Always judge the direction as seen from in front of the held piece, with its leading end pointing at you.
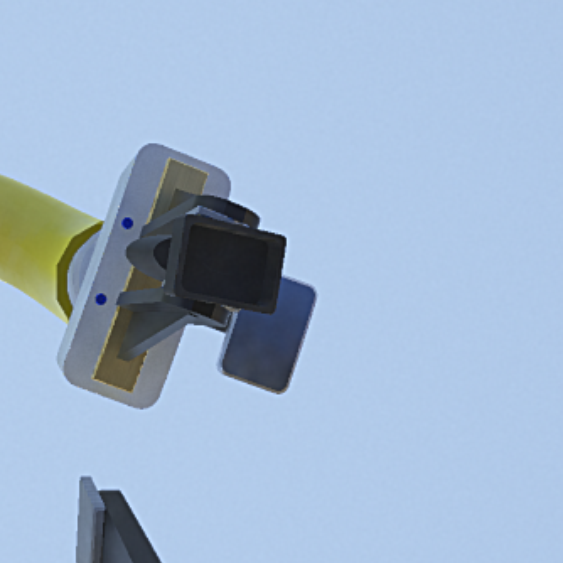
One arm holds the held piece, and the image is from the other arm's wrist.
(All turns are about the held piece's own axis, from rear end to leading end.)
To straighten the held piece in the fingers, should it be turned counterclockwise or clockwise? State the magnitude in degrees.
11° clockwise
